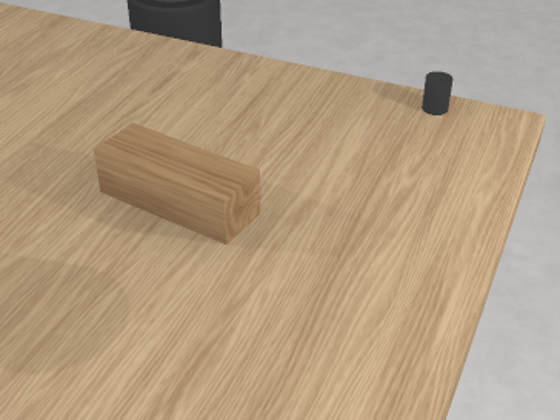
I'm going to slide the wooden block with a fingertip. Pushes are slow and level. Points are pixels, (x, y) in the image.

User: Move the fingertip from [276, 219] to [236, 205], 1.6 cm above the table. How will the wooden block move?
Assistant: It slides along with almost no turn.

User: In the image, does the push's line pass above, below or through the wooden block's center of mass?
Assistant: Through it

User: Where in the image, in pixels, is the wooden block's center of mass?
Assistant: [177, 181]
